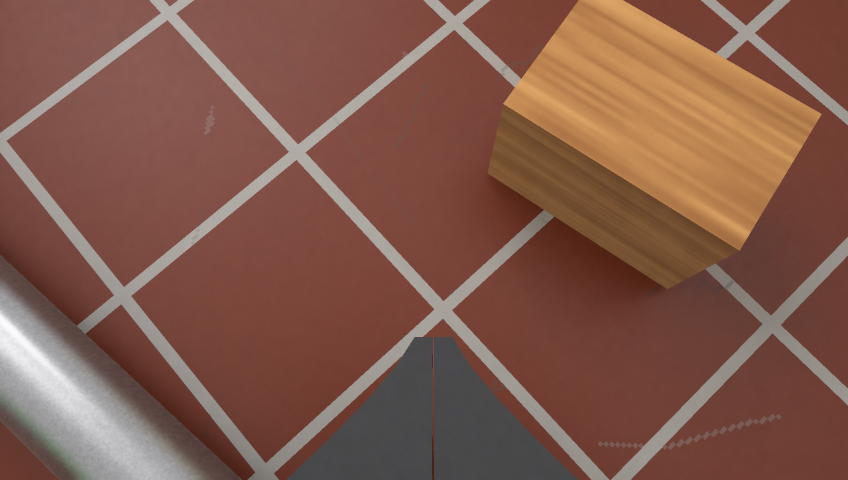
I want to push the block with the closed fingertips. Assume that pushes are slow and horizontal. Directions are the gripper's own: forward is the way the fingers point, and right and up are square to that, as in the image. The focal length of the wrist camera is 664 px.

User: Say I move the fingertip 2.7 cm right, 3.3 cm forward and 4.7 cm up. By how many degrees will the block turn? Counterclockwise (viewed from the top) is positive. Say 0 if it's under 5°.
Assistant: -44

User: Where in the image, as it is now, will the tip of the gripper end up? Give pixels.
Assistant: [585, 46]

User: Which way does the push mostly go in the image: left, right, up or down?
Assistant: up

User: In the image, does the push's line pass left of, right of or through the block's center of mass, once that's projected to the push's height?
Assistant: Left of it

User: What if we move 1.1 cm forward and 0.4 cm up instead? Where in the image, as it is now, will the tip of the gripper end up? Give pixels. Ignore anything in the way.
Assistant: [433, 318]

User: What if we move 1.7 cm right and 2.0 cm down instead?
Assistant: [536, 475]

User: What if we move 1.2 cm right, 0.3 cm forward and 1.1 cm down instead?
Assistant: [505, 419]
